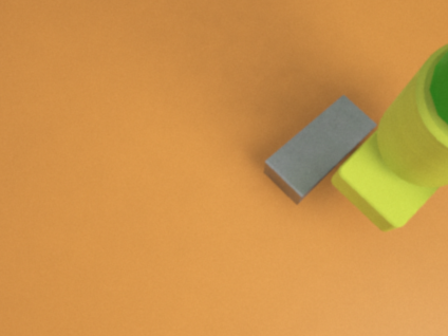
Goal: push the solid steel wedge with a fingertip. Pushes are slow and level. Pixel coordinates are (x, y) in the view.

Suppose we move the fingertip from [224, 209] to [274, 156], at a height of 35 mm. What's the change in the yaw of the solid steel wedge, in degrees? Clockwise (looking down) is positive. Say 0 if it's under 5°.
9
